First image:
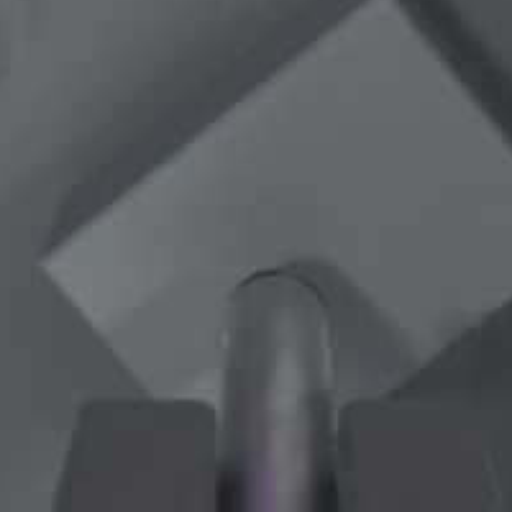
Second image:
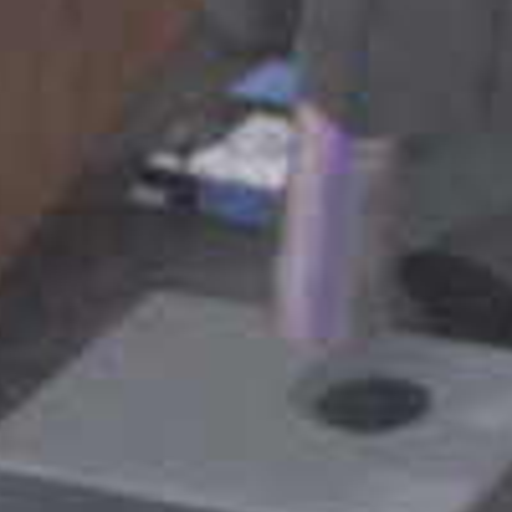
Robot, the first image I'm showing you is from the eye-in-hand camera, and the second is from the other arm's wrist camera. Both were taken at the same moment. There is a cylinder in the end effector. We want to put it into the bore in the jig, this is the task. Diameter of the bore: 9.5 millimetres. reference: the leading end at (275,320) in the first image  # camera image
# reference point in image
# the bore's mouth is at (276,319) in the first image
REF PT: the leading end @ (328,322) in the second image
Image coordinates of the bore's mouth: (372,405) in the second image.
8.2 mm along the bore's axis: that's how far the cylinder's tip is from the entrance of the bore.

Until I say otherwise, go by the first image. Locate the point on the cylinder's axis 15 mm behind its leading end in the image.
(276,427)

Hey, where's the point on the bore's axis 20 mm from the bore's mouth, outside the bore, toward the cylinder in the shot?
(277,419)

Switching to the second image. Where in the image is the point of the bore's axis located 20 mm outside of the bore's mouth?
(357,176)

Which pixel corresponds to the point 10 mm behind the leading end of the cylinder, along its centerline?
(340,204)

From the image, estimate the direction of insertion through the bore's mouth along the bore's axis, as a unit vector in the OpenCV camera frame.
[0.03, 0.95, 0.31]

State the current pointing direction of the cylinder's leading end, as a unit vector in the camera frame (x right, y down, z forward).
[-0.12, 0.97, 0.23]

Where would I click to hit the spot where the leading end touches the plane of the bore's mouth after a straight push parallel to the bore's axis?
(335,416)

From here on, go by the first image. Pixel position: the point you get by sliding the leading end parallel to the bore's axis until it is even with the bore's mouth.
(275,284)

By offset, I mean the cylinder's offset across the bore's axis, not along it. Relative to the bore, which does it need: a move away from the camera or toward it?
away

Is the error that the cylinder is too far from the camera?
No

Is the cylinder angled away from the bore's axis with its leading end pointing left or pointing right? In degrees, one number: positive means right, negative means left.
0

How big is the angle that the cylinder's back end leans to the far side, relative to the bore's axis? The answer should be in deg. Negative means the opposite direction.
10

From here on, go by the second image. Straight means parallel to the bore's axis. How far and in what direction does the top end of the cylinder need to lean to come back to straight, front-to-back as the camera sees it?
4° toward the camera

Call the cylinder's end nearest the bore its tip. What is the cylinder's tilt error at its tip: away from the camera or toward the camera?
The tip is off by 4° toward the camera.
